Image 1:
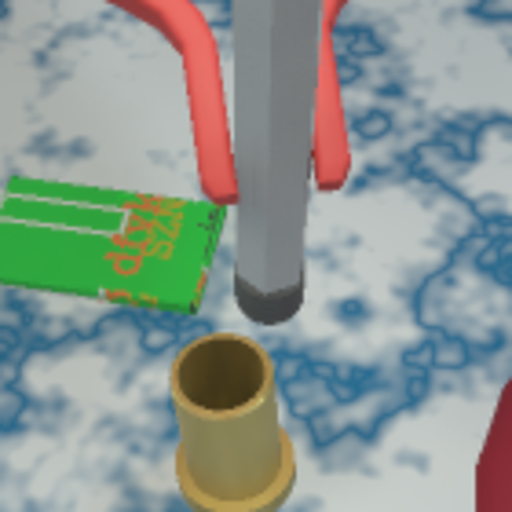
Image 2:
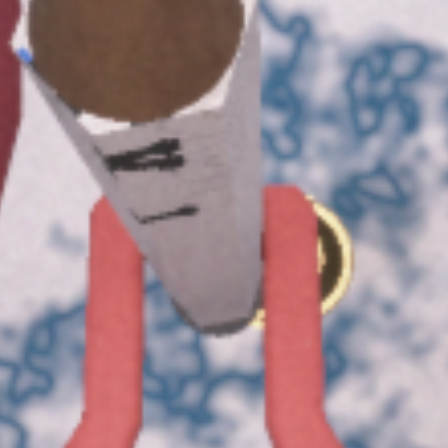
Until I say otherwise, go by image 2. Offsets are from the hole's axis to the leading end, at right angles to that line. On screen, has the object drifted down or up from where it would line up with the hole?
Down
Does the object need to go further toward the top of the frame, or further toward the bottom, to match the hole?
Further toward the top
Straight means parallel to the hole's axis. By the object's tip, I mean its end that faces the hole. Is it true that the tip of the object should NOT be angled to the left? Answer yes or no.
no
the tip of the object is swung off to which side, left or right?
right
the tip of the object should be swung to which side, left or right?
left
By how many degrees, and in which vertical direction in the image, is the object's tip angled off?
9° down
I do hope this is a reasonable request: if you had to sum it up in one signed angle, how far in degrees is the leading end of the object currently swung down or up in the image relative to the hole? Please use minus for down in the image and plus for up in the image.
-9°
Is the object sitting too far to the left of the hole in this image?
Yes
